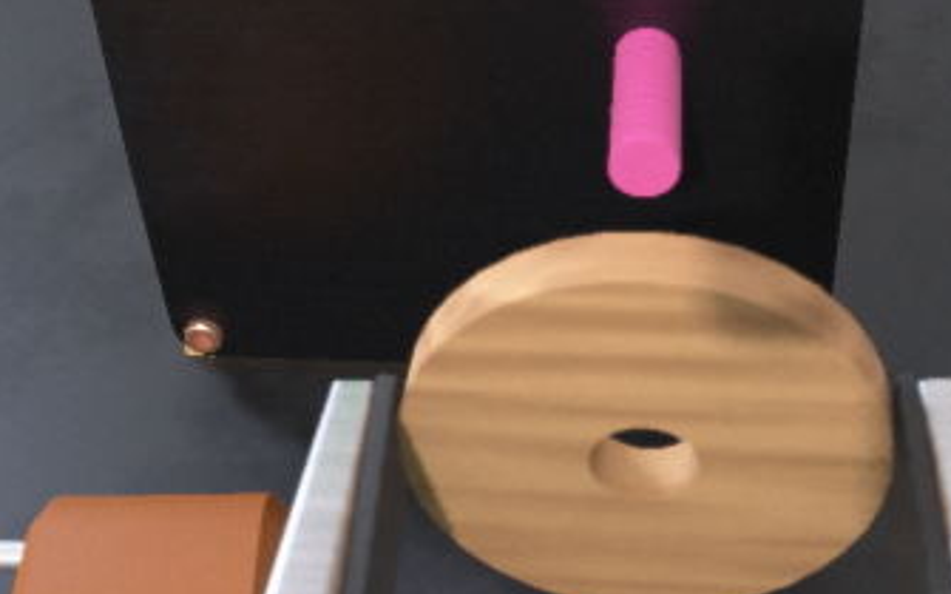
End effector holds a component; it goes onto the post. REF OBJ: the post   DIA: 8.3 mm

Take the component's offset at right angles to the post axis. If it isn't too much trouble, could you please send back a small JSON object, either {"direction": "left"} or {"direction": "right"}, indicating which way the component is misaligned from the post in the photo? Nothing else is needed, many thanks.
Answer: {"direction": "right"}
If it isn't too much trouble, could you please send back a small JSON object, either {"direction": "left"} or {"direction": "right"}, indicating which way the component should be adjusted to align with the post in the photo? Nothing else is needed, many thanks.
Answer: {"direction": "left"}
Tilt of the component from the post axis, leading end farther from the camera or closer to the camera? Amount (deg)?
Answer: 0°
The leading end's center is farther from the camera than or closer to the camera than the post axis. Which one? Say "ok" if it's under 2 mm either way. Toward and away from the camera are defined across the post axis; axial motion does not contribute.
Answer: closer
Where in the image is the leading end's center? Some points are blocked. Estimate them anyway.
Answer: [647, 413]
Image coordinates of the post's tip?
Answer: [644, 169]
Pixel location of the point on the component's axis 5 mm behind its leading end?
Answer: [644, 454]
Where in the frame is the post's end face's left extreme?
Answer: [608, 168]
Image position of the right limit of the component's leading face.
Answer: [887, 425]
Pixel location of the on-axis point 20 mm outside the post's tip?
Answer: [640, 284]
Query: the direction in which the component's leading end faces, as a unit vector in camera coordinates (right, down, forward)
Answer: [0.07, -0.63, 0.78]
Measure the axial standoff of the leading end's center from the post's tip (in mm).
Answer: 45
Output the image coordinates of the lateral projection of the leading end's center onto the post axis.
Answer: [635, 462]
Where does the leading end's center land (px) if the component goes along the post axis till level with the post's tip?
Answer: [654, 122]
